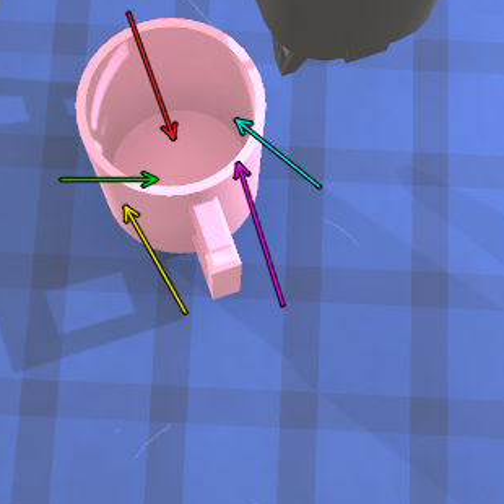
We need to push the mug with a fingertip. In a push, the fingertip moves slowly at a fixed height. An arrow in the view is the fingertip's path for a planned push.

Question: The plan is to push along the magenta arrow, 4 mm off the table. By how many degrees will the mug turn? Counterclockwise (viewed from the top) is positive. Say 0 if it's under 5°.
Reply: 30

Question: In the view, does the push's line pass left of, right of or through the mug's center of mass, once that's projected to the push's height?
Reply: Right of it

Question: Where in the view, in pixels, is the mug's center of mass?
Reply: (182, 164)

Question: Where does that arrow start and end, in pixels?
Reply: From (282, 305) to (238, 163)
